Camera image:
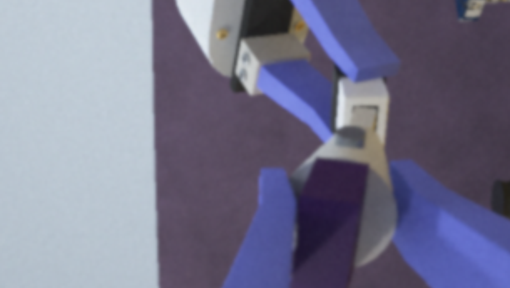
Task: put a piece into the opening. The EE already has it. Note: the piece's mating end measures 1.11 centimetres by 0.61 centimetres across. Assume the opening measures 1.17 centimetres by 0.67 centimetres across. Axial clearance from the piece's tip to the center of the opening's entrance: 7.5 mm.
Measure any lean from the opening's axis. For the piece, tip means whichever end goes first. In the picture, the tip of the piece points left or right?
right
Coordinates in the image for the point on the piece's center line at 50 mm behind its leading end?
(331, 230)
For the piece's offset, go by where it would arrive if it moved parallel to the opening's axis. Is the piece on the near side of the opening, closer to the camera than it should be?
Yes
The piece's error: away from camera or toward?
Toward the camera.
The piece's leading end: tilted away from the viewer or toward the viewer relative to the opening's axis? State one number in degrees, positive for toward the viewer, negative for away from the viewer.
0.5
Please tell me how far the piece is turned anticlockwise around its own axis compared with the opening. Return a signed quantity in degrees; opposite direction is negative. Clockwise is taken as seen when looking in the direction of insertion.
-1.0
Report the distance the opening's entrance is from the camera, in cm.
18.4 cm
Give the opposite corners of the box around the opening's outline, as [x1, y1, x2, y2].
[351, 107, 377, 143]
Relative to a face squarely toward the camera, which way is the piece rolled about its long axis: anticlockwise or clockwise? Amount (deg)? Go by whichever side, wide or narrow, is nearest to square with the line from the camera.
Anticlockwise, 8.5°
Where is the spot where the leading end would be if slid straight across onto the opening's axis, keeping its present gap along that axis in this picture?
(366, 136)
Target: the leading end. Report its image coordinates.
(364, 124)
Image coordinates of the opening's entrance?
(364, 125)
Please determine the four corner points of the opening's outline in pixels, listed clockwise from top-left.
(354, 107), (377, 107), (373, 143), (351, 143)
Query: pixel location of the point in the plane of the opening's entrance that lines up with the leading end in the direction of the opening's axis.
(361, 114)
